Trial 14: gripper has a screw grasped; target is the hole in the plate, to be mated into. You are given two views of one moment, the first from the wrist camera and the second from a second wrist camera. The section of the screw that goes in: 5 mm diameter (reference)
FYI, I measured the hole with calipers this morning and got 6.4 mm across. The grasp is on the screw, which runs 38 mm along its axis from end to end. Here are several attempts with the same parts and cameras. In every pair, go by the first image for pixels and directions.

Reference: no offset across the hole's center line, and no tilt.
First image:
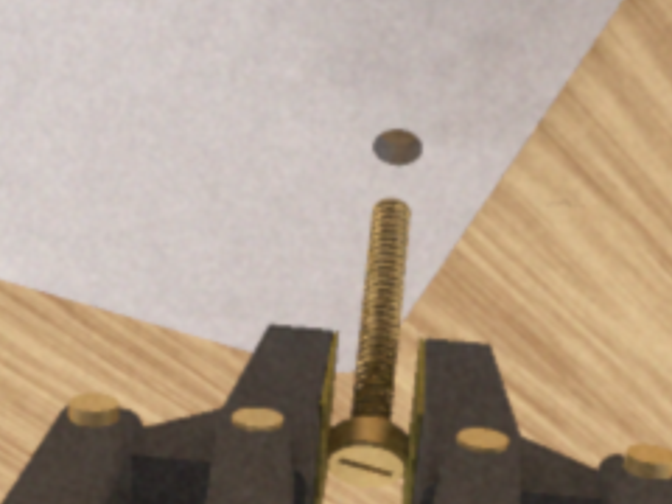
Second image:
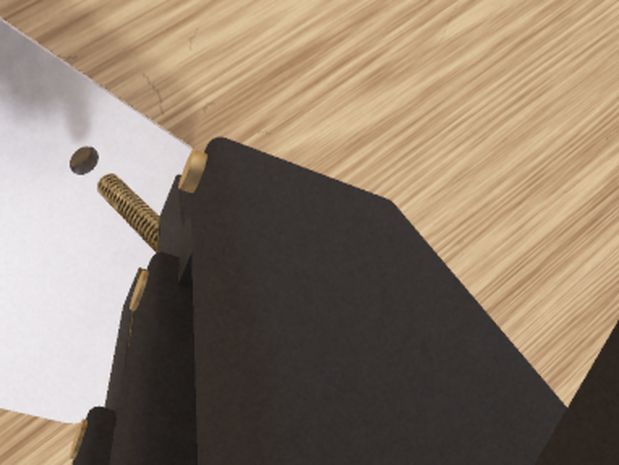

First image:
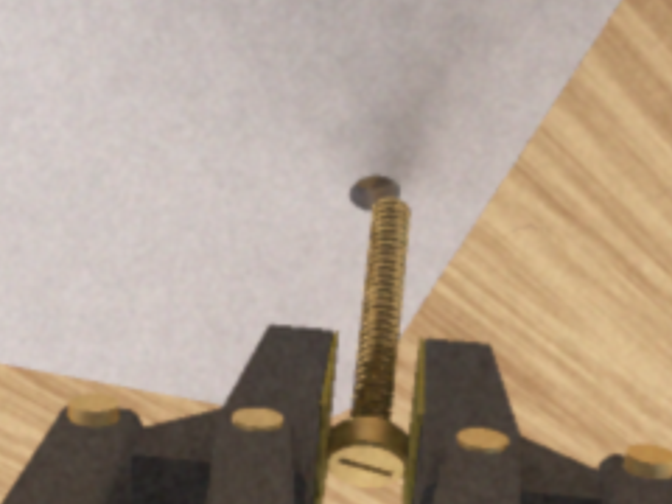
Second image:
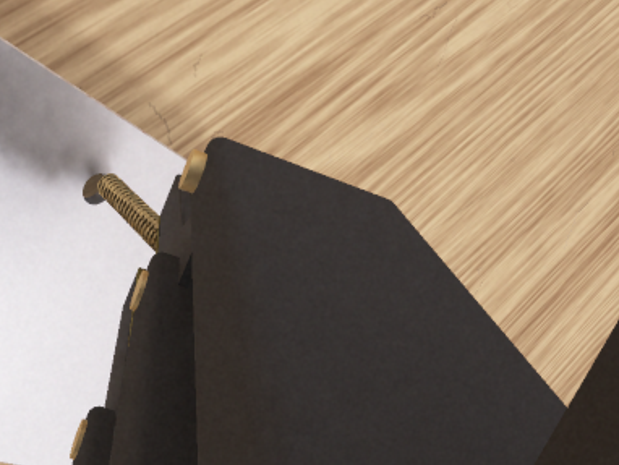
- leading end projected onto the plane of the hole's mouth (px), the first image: (390, 195)

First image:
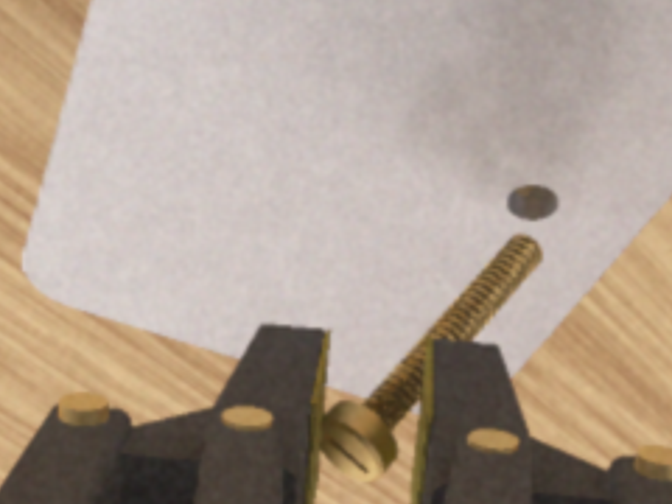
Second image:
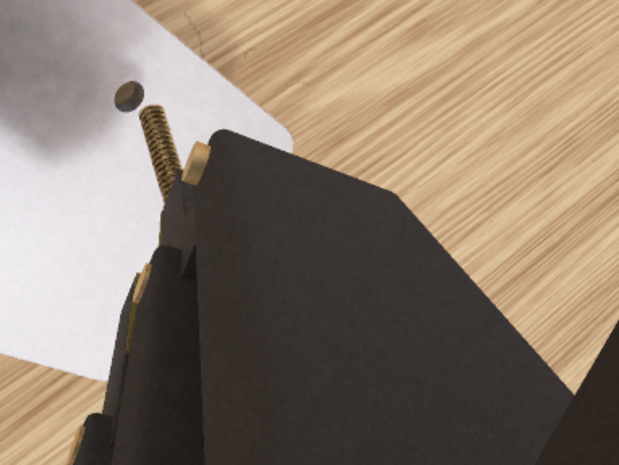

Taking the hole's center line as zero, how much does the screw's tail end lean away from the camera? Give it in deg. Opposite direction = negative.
-4.9
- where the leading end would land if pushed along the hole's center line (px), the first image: (530, 210)
